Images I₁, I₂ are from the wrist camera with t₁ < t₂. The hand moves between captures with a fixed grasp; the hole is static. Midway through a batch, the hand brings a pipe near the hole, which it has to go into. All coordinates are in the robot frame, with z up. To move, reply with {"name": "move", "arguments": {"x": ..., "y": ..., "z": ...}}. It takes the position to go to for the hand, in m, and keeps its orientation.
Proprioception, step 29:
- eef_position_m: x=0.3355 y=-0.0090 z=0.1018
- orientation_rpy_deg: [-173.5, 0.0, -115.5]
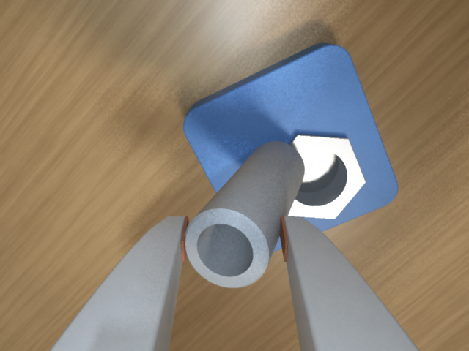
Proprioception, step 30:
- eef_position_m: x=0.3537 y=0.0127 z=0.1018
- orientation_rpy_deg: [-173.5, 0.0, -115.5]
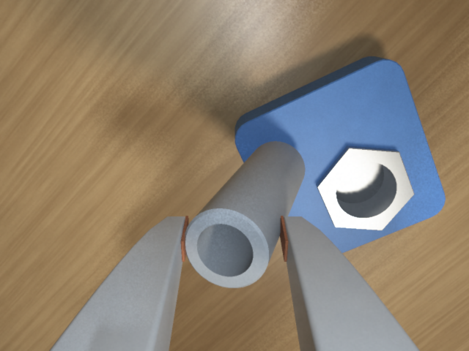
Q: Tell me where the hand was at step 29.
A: x=0.3355 y=-0.0090 z=0.1018
